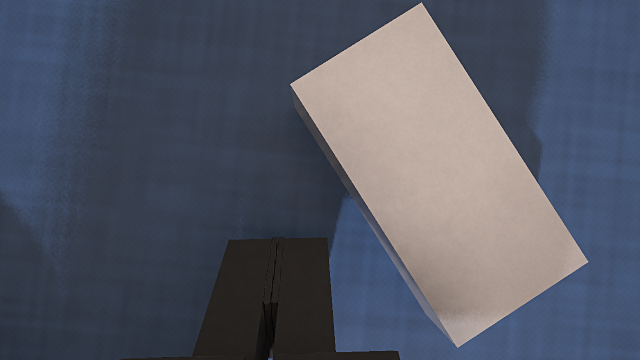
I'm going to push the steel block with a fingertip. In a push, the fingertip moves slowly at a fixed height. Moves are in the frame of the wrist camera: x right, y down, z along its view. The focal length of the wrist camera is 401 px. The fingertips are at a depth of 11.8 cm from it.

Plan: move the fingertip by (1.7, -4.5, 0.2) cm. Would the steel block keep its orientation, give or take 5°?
No.
